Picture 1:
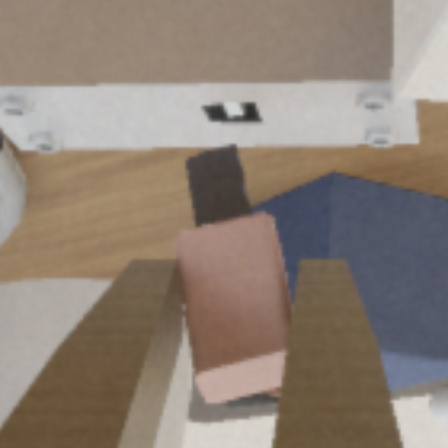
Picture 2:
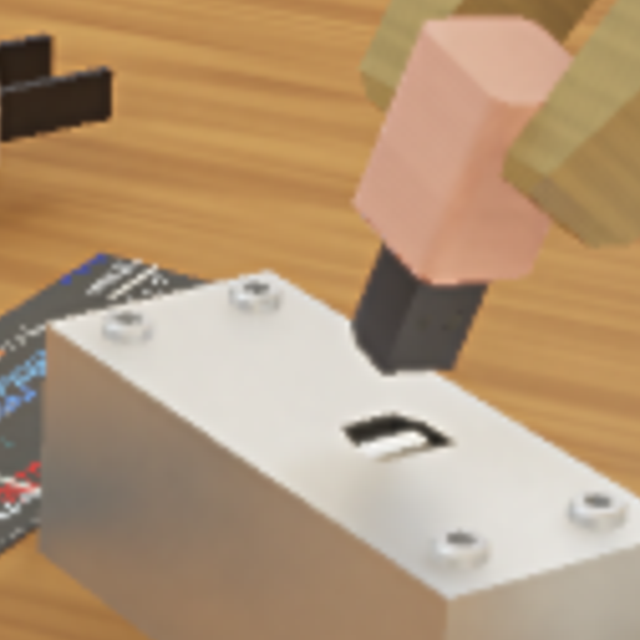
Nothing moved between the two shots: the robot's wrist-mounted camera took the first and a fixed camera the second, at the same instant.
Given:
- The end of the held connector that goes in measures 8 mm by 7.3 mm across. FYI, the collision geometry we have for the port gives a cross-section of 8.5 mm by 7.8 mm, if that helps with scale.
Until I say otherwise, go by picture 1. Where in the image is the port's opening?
(232, 113)
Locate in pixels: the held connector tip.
(213, 161)
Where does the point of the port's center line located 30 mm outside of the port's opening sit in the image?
(215, 327)
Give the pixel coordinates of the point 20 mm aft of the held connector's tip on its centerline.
(237, 295)
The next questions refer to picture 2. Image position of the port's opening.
(393, 436)
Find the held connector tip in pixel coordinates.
(394, 350)
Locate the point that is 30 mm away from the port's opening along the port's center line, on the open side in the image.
(417, 125)
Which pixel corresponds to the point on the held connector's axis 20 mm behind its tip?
(470, 165)
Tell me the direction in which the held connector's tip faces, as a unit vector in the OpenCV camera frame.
[-0.25, 0.82, 0.52]
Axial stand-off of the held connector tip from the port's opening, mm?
7.5 mm
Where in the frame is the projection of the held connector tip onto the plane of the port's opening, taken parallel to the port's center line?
(389, 425)
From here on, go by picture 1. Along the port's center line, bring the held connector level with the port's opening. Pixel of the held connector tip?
(218, 111)
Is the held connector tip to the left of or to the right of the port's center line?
Left
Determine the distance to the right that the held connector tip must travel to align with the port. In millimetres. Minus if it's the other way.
2.0
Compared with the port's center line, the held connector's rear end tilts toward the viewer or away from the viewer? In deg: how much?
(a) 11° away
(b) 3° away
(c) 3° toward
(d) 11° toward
d
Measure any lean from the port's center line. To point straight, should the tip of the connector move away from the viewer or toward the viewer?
toward
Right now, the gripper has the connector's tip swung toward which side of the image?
Left
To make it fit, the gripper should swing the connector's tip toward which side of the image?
Right
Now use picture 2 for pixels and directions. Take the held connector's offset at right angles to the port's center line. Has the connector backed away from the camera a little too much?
Yes
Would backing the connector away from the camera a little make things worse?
Yes
